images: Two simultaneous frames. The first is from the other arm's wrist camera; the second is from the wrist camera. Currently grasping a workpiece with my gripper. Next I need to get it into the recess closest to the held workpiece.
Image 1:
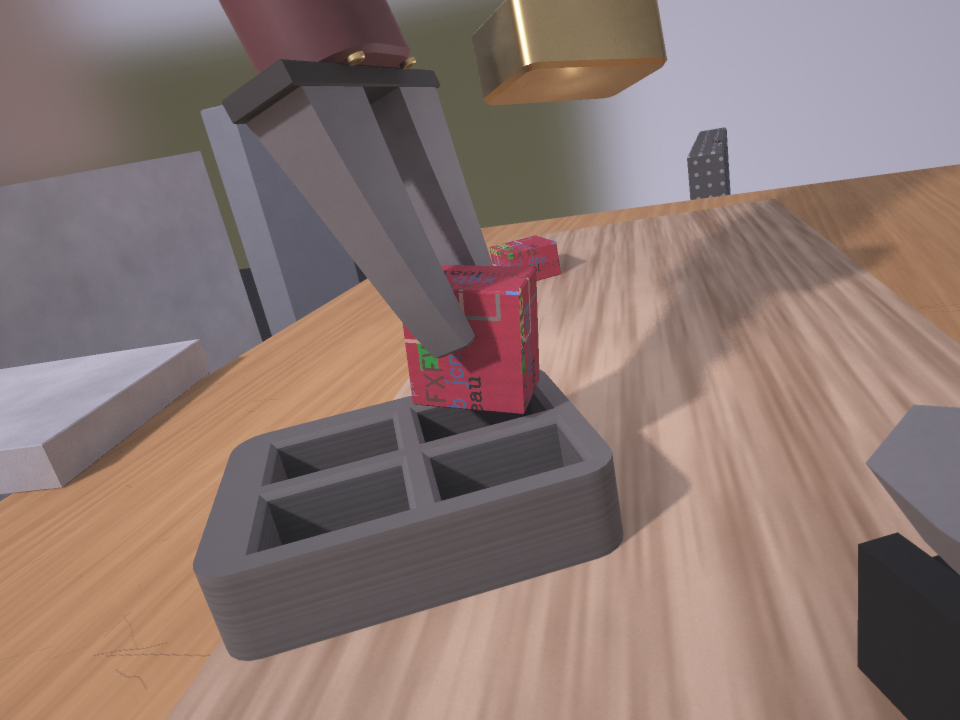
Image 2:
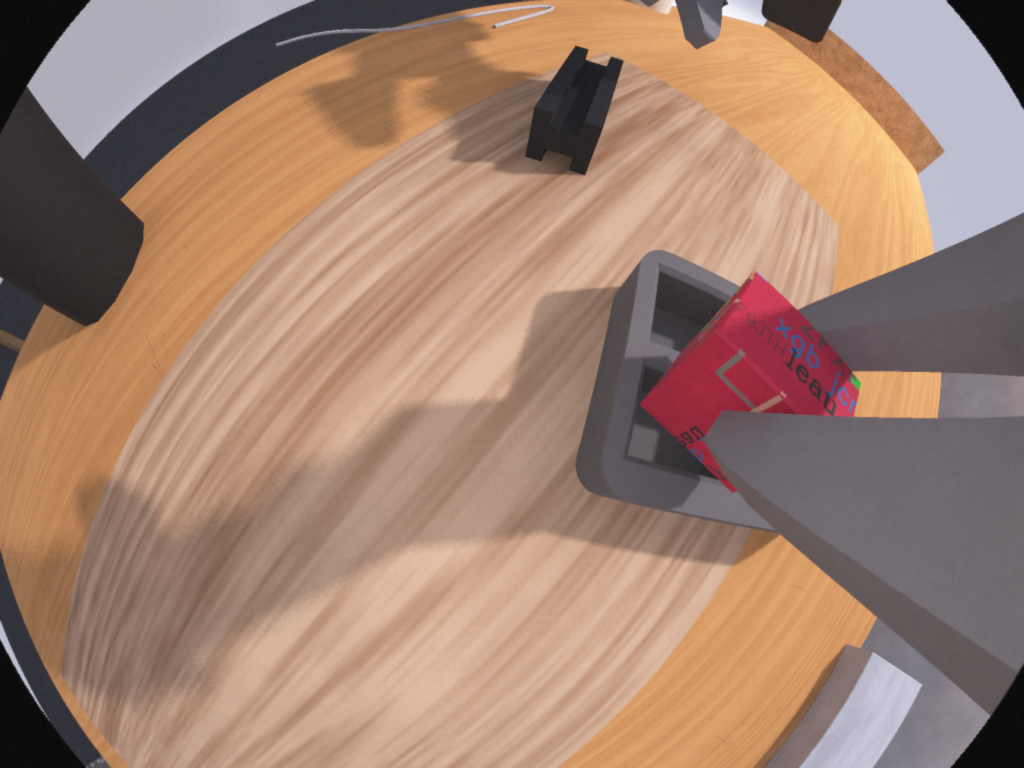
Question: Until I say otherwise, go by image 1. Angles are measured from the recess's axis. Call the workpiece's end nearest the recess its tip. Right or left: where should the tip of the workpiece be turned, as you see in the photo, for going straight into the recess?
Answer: right

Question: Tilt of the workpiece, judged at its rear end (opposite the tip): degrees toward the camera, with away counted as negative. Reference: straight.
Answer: 6°

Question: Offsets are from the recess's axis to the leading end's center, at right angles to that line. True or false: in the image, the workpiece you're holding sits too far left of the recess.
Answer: False

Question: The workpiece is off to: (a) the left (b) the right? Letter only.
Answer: b

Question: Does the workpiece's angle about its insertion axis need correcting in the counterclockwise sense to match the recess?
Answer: Yes.

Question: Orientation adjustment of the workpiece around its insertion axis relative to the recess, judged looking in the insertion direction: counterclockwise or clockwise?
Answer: counterclockwise

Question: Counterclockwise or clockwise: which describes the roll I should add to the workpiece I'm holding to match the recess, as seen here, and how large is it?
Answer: Counterclockwise, 29°.

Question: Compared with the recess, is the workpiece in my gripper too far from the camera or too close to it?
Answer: It's too close to the camera.
